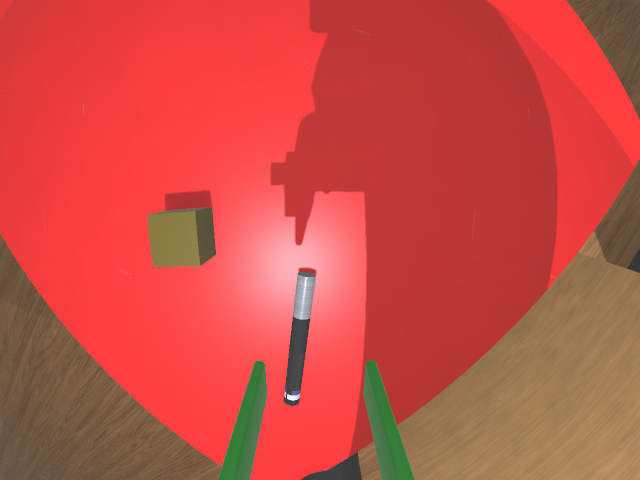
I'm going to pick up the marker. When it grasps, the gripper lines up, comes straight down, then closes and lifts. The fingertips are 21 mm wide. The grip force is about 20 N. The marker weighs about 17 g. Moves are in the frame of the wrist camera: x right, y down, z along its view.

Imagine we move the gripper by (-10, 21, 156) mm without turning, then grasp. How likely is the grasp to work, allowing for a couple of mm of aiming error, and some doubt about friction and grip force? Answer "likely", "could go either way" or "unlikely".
likely

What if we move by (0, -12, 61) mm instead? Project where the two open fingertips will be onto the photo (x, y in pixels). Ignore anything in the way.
(281, 322) and (352, 322)

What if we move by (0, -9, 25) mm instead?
(273, 344) and (358, 344)

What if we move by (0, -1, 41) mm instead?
(277, 348) and (355, 348)

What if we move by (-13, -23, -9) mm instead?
(232, 336) and (338, 338)
